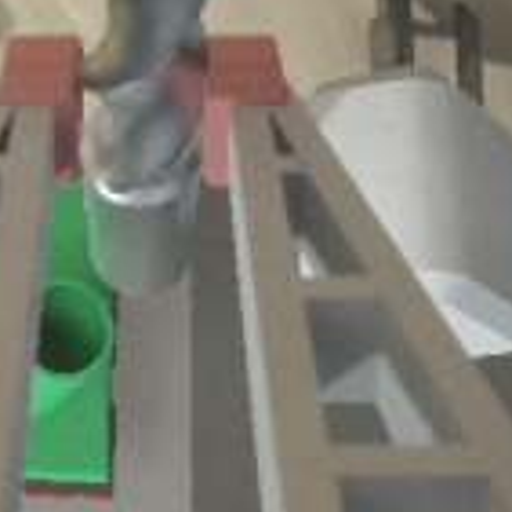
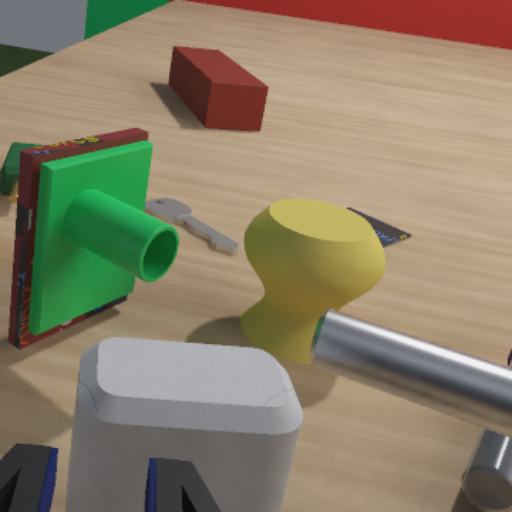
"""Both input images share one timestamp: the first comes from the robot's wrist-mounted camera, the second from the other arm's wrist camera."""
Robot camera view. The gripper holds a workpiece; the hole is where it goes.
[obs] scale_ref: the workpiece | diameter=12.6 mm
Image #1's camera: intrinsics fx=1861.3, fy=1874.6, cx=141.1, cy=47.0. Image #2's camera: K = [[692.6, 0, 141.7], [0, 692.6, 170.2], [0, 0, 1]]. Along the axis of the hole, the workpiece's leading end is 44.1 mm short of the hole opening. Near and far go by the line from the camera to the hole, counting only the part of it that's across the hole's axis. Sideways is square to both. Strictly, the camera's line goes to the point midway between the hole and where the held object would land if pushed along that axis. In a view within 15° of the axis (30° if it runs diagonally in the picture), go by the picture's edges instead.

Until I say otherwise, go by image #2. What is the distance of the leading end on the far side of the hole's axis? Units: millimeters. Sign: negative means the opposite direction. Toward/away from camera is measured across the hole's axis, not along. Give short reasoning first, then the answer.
Image #2: leading end at [316, 335], hole at [160, 254]
Image #1: leading end at [141, 249], hole at [63, 329]
Let g be the gap along the axis, d the offset away from image #2's camera, and s the offset downward in image #2
s ≈ 0.0 mm
In image #2 it looks 37.2 mm out along the axis: 0.84 g + 0.54 d = 37.2
In image #1 it looks 0.0 mm across the axis (right is positive): -0.98 d - 0.17 s = 0.0
Solving: g = 44.3 mm, d = 0.0 mm
Answer: 0.0
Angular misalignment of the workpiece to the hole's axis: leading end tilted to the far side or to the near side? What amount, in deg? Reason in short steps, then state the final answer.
If it were straight, the workpiece would be seen about 71° from end-on
It's seen about 84° from end-on
Its back end leans 84 - 71 = 13° to the far side, so its leading end points to the near side
Answer: 13° to the near side
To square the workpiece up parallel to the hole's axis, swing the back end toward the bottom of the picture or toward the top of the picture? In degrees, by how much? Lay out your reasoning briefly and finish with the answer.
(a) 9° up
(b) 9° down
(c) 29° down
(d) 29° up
Leading end at [316, 335]
30 mm back along its center line: [467, 387]
If it were straight, that would be at [459, 408]
The difference has a component of 23.6 px toward the top of the picture
At about 5.27 px/mm, that's 23.6 / 5.27 = 4.5 mm
Its back end leans asin(4.5 / 30) = 9° that way, so its leading end points toward the bottom of the picture
Answer: b
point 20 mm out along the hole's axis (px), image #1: [95, 296]
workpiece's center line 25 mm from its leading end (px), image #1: [141, 191]
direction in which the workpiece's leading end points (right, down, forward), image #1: [0.00, 0.36, 0.93]
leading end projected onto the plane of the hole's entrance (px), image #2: [160, 254]
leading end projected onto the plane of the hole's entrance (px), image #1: [63, 328]
